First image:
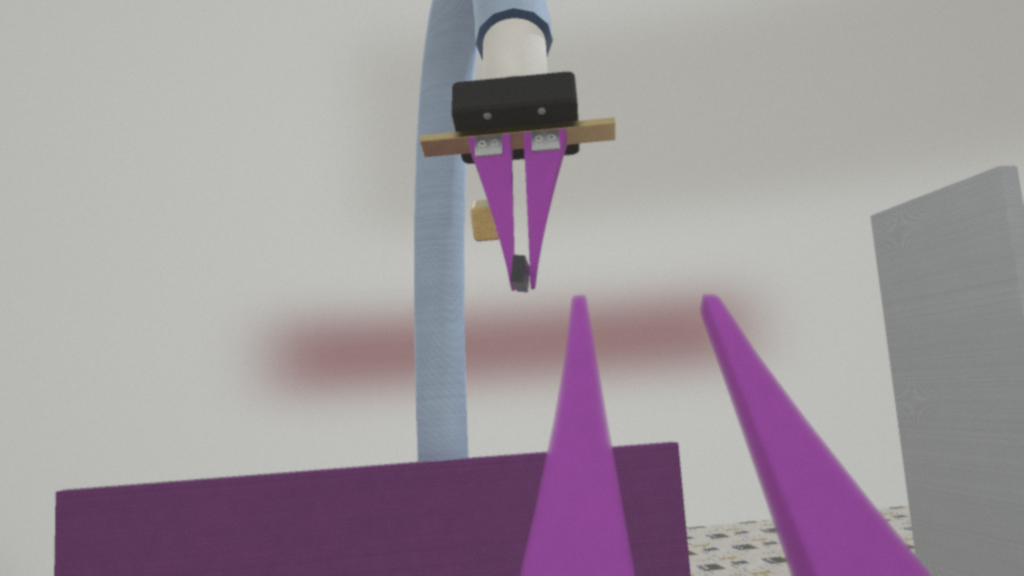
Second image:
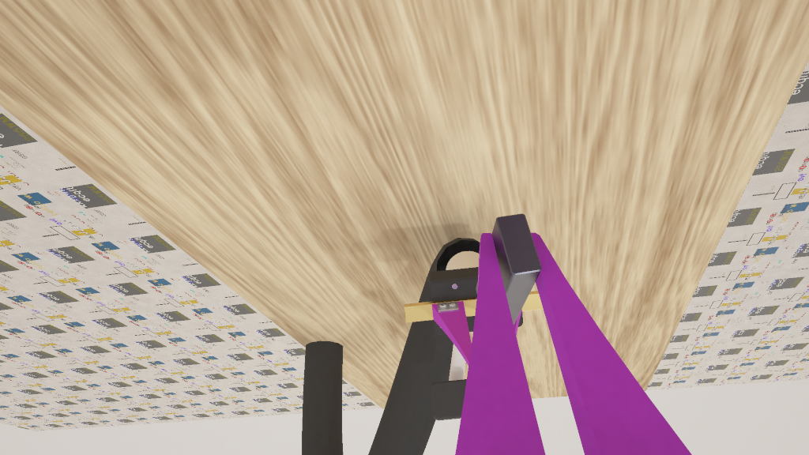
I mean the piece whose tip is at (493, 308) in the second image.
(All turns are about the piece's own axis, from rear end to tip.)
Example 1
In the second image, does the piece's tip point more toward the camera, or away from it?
away
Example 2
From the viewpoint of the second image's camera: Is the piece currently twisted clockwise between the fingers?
no
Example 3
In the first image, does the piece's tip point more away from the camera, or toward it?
toward
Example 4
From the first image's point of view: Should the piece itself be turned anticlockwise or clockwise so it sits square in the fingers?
anticlockwise
